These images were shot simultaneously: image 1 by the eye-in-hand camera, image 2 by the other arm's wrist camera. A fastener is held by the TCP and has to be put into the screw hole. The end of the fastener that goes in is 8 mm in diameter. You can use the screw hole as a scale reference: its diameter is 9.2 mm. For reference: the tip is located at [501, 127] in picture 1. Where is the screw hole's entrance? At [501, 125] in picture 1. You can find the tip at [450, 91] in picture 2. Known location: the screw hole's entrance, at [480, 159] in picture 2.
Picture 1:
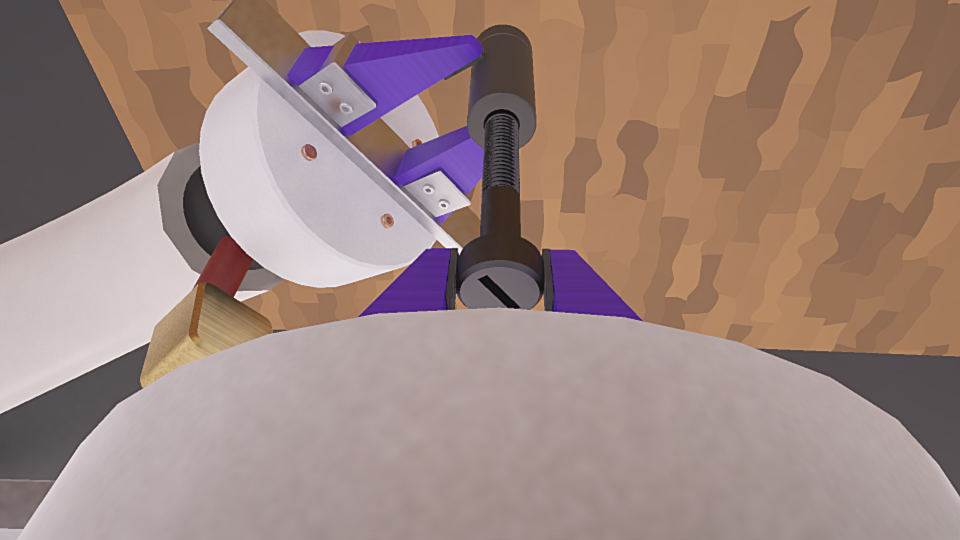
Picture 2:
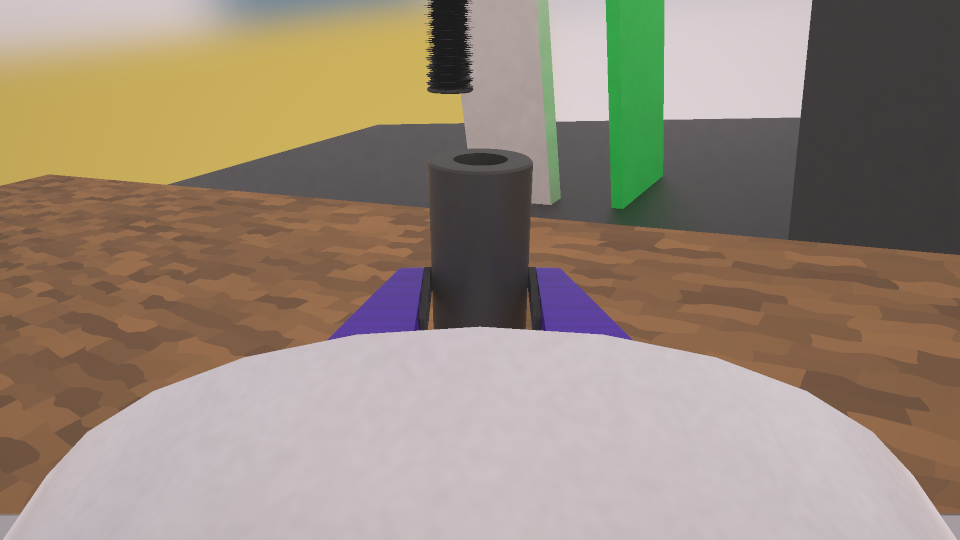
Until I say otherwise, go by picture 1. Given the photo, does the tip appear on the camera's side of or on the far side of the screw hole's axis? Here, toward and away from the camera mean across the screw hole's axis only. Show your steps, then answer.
Picture 1: tip at [501, 127], screw hole at [501, 125]
Picture 2: tip at [450, 91], screw hole at [480, 159]
Let g be the gap along the axis, d the offset away from picture 1's camera, and s the offset to the right in picture 1
s ≈ 0.0 mm
In picture 1 it looks 0.5 mm out along the axis: 0.55 g + 0.84 d = 0.5
In picture 2 it looks 11.0 mm out along the axis: 0.97 g - 0.13 d + 0.18 s = 11.0
Solving: g = 10.5 mm, d = -6.3 mm
Final answer: Camera's side
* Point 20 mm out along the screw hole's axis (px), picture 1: [501, 174]
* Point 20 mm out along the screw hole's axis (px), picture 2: [481, 29]
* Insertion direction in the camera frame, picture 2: [0.00, 0.91, 0.41]
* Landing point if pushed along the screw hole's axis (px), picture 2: [451, 154]
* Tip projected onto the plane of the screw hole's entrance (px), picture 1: [501, 102]
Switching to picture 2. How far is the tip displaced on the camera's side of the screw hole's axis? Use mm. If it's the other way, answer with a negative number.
-3.8
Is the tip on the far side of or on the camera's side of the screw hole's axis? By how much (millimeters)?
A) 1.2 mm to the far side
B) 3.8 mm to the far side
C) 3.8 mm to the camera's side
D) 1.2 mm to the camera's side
B
